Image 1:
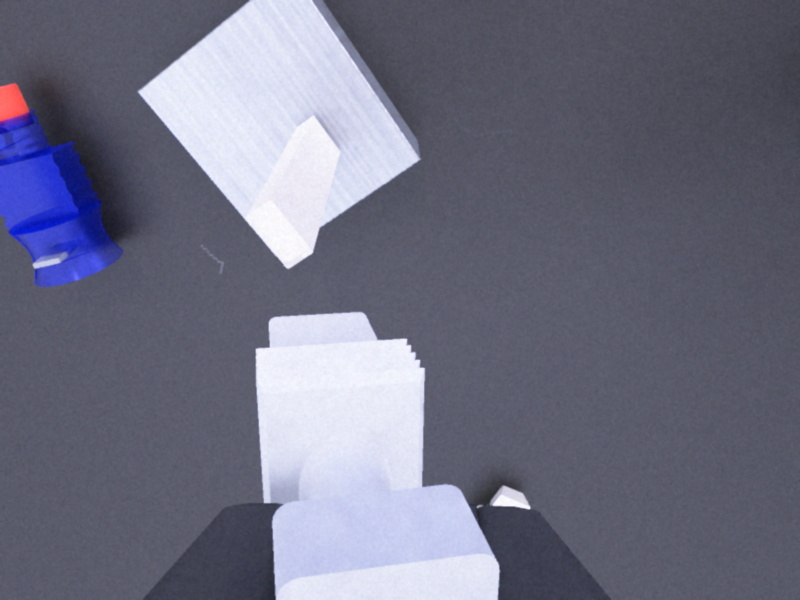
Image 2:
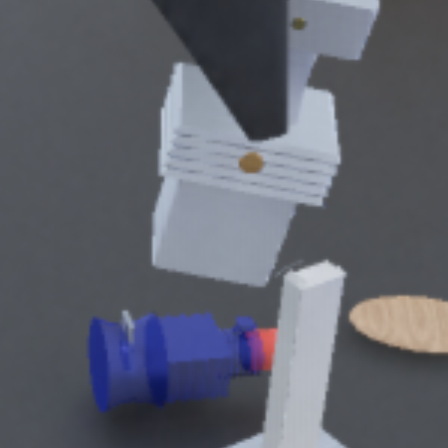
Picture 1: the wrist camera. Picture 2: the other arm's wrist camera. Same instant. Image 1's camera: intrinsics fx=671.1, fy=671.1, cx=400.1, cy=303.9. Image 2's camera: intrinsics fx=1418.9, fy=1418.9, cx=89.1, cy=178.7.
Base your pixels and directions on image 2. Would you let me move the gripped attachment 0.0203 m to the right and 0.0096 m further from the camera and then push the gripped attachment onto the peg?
No. Tilt the gripped attachment's rear end 10° to the left and 10° further from the camera, pivoting on its leading end. Roll it 36° anticlockwise, as seen from its rear end. Then make that move, and guide it straight on.
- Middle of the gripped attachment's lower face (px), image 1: (319, 374)
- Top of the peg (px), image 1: (278, 238)
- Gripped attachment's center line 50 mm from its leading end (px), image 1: (367, 581)
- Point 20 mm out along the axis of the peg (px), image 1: (255, 292)
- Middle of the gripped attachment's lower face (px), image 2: (208, 249)
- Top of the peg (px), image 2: (315, 269)
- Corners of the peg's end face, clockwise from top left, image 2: (287, 271), (327, 257), (343, 268), (303, 282)
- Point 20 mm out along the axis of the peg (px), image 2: (328, 178)
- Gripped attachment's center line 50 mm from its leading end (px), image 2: (283, 30)
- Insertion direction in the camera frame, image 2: [-0.05, 0.88, 0.48]
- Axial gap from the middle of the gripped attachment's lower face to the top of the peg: 0.0073 m
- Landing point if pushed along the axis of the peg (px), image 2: (205, 282)
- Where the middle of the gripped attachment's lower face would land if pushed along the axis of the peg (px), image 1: (323, 352)

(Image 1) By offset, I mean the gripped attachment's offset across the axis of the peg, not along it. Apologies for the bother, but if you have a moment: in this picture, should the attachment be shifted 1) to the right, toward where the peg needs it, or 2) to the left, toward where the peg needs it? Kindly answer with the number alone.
2

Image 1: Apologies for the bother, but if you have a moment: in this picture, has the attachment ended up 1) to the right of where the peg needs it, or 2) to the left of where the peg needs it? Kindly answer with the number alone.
1
